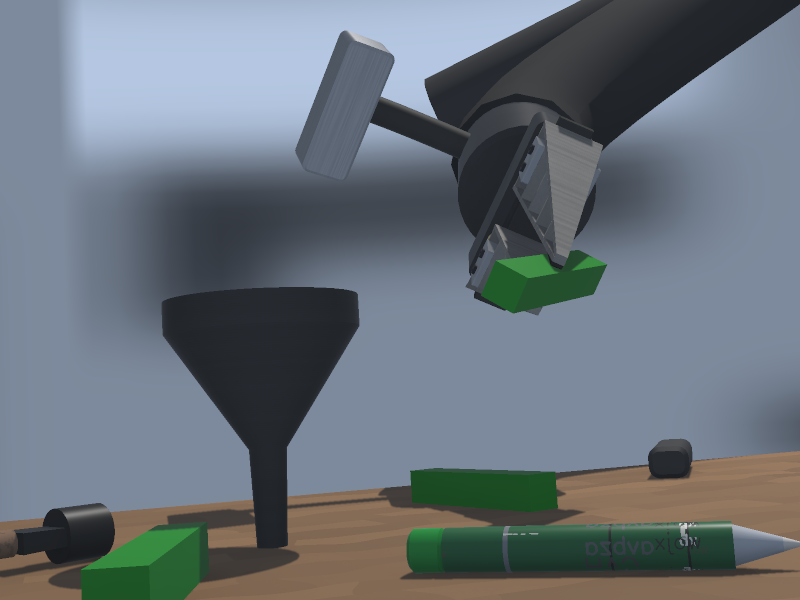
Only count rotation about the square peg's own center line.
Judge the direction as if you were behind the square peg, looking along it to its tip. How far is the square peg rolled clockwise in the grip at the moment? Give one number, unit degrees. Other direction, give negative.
4
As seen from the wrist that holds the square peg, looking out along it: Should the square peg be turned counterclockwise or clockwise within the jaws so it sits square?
Counterclockwise
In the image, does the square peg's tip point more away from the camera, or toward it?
Toward
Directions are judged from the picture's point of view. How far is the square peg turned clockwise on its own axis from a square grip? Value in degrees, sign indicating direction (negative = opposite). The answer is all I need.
-4
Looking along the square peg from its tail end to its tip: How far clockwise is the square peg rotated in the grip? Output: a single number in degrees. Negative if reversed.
4
